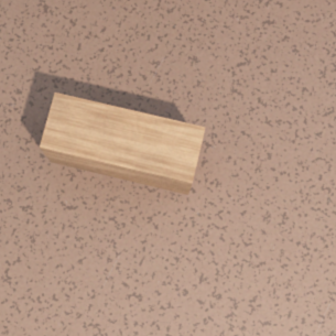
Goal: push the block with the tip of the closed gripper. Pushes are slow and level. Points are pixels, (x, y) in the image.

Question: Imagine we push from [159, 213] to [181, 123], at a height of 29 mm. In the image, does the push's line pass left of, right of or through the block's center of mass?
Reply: Right of it

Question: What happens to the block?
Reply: It slides, and turns counterclockwise by about 45° (seen from above).
